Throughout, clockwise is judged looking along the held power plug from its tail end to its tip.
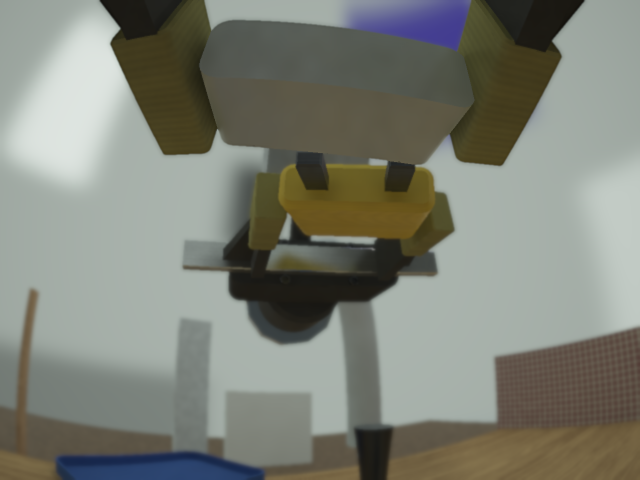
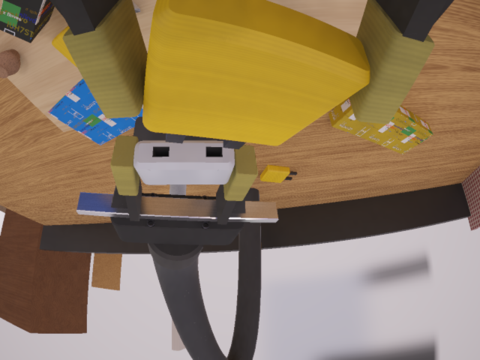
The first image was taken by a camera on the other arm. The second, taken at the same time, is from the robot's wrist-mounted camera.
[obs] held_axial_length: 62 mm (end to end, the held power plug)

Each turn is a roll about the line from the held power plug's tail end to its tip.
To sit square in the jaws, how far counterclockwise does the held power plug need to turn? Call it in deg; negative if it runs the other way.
-3
